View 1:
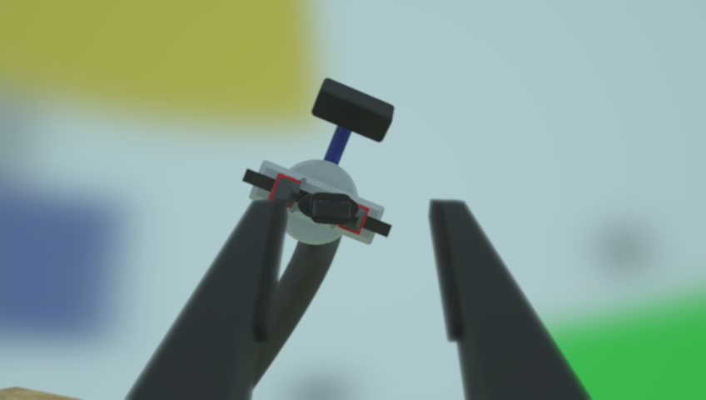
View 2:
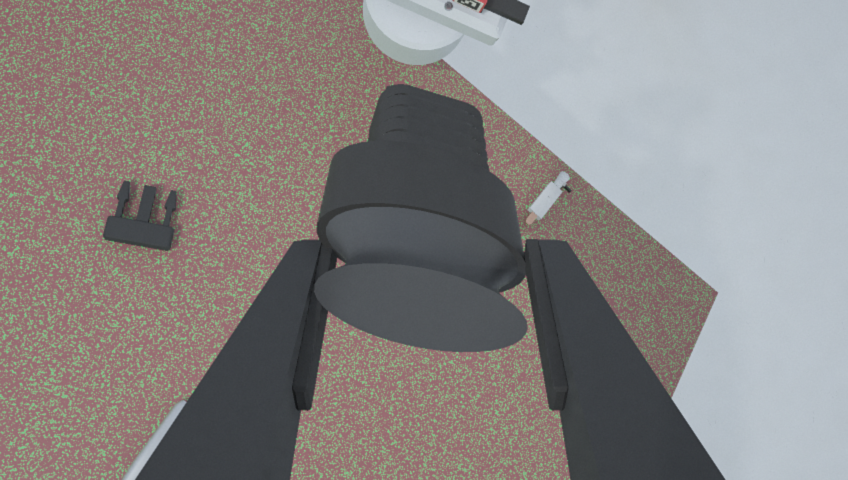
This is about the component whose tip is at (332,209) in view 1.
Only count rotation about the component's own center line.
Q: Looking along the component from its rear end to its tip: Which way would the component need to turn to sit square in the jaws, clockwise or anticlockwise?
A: anticlockwise
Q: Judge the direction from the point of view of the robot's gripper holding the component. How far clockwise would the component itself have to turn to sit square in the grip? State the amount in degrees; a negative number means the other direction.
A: -18.2
